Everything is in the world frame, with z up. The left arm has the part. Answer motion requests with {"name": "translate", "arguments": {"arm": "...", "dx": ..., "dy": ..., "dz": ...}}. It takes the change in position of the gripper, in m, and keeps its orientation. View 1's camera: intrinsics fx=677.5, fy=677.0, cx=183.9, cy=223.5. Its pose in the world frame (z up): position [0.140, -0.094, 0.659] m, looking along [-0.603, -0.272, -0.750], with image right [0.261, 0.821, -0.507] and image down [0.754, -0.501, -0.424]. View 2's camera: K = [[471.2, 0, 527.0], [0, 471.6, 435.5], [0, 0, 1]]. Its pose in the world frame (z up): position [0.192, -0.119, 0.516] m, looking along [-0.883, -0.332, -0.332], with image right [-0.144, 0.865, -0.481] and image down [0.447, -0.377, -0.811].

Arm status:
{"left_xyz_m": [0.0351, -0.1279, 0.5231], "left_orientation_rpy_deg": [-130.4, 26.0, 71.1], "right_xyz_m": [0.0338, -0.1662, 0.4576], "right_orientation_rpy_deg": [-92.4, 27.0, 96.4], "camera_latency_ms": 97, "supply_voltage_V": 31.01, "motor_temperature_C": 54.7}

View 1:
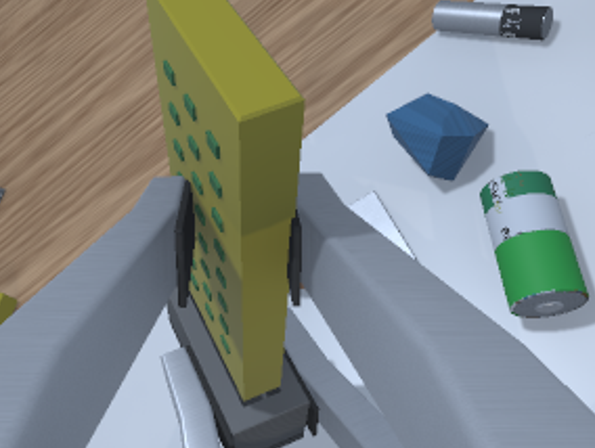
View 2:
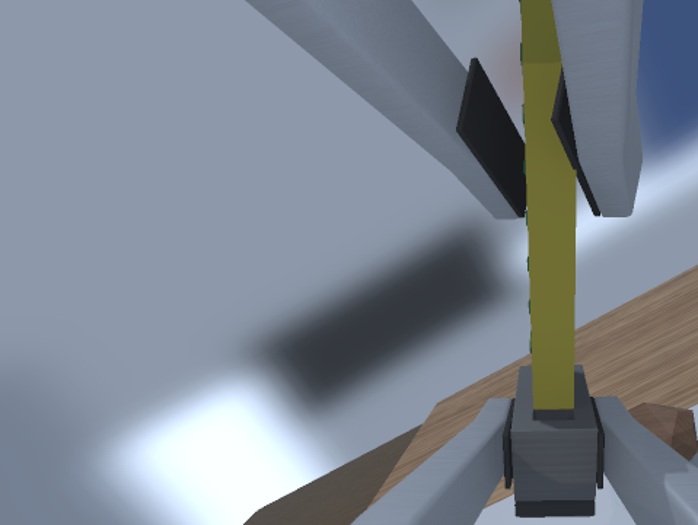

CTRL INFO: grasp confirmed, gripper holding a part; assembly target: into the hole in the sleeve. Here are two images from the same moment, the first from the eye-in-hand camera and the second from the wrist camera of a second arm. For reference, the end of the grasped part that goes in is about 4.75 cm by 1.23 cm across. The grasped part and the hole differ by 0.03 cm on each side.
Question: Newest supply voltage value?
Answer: 31.01 V
